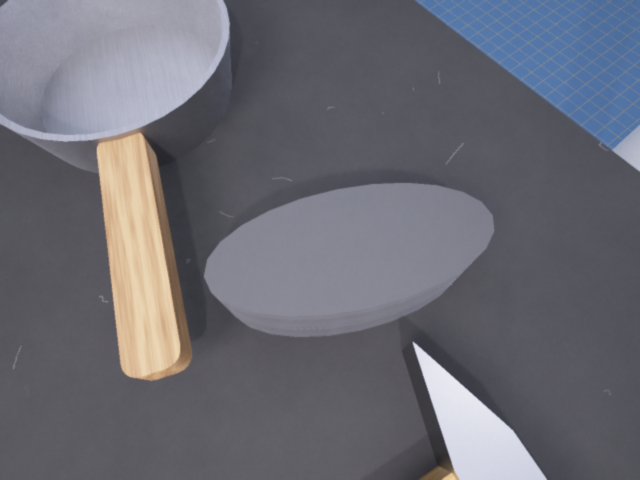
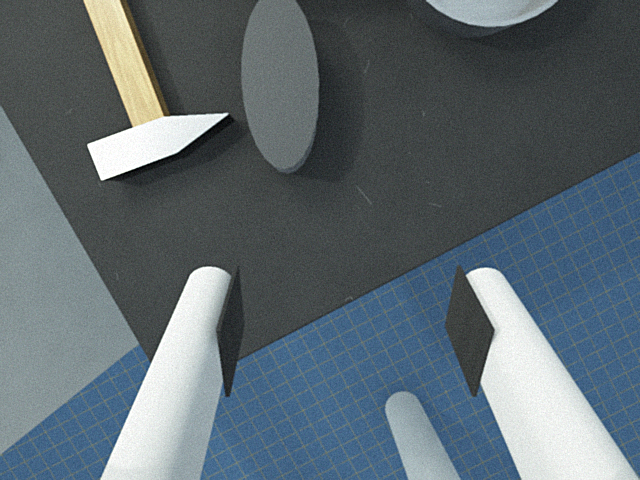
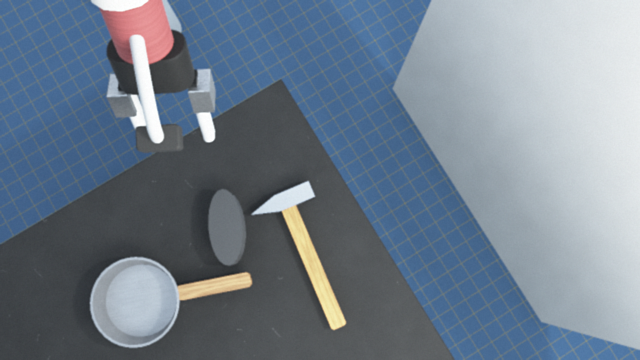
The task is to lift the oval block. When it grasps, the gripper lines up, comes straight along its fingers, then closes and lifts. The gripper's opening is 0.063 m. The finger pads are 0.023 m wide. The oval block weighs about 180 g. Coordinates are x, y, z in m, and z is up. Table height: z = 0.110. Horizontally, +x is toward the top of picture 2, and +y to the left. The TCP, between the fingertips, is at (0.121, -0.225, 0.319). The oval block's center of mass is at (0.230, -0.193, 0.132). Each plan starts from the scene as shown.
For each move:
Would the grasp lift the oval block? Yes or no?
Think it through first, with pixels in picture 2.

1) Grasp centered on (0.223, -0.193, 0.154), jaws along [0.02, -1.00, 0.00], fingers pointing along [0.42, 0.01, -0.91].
Open fingertips: (232, 91) and (327, 90)
Their height above the table: 0.044 m
Way in: clear.
The fingers overlap it by 0.005 m from their tips.
Width at the pads: 0.049 m
Once gripped, the pads press on it about 10° from head-on.
Weight: about 180 g
Center of mass: (282, 89)
The pads can hold that.
Answer: Yes

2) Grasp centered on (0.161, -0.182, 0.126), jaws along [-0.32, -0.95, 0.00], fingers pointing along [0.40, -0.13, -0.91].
Open fingertips: (228, 173) and (309, 201)
Their height above the table: 0.016 m
Way in: clear.
Between the pads: nothing. They close 0.005 m to the side of it.
Answer: No

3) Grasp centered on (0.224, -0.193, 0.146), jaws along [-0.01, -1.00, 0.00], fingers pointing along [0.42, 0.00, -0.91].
Open fingertips: (234, 92) and (327, 93)
Their height above the table: 0.036 m
Way in: clear.
The fingers overlap it by 0.014 m from their tips.
Width at the pads: 0.050 m
Once gripped, the pads press on it head-on.
Weight: about 180 g
Center of mass: (282, 89)
The pads can hold that.
Answer: Yes

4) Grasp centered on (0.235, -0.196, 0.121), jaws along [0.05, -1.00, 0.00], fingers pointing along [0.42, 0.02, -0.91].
Open fingertips: (244, 87) and (329, 83)
Their height above the table: 0.011 m
Way in: clear.
The fingers overlap it by 0.042 m from their tips.
Width at the pads: 0.051 m
Once gripped, the pads press on it head-on.
Weight: about 180 g
Center of mass: (282, 89)
The pads can hold that.
Answer: Yes

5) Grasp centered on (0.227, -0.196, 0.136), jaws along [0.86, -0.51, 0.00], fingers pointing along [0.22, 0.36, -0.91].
Open fingertips: (263, 131) and (309, 53)
Their height above the table: 0.026 m
Way in: a finger hits the oval block at (286, 143).
Answer: No
